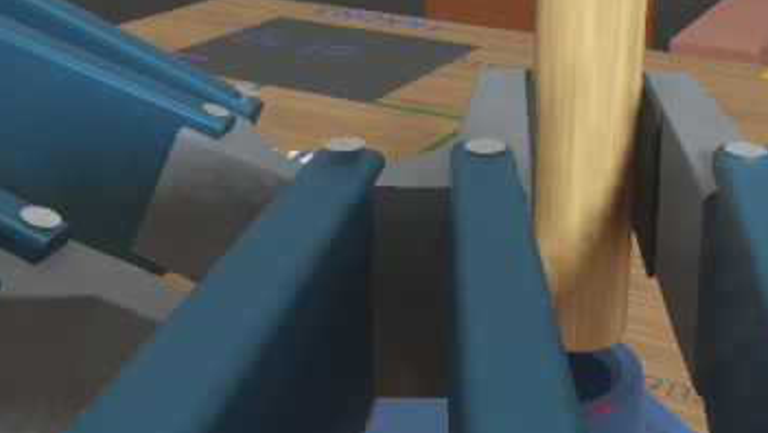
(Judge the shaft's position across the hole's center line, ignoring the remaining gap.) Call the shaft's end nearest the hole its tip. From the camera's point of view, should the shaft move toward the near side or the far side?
Toward the near side.
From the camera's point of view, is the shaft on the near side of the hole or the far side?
The far side.
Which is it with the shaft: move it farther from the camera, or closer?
Move it closer to the camera, 1 mm.
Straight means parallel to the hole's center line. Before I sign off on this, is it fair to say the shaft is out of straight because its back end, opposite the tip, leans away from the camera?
No
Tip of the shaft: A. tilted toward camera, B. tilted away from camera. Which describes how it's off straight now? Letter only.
B
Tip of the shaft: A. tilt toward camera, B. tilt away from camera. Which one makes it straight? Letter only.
A
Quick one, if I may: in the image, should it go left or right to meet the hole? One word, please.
left
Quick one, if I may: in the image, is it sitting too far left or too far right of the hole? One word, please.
right
